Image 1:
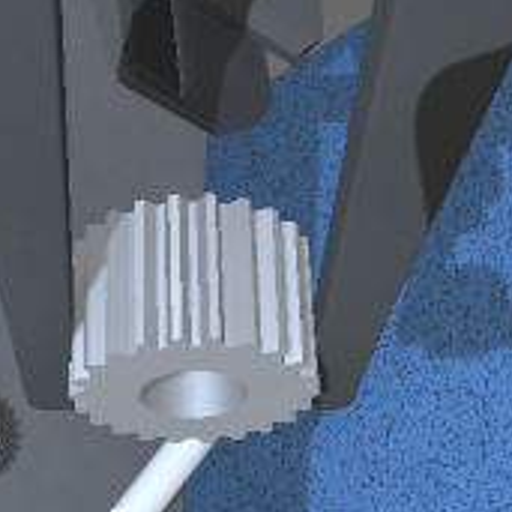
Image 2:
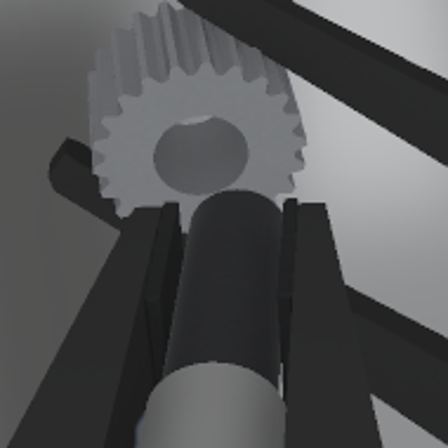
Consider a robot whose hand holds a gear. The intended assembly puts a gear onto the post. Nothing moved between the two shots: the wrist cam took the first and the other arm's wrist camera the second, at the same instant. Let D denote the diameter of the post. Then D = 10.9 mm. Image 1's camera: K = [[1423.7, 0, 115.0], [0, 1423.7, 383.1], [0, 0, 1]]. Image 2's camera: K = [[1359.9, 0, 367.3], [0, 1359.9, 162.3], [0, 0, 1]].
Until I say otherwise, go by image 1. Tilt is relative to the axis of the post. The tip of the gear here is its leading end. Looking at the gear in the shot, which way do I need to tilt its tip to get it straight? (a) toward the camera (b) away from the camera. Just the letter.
b
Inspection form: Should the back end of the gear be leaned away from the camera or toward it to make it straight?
The back end should be leaned 11.0° toward the camera.
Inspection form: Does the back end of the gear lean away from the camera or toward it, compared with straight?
The back end leans 11.0° away from the camera.
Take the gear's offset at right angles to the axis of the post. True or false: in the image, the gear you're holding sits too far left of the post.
True
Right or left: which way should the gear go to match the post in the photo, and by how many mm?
Right, 6.5 mm
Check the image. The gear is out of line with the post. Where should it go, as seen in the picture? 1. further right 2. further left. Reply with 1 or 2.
1
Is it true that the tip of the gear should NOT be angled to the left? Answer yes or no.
no
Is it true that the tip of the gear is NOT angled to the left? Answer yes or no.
yes
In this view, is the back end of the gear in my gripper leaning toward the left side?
Yes
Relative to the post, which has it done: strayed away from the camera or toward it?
away
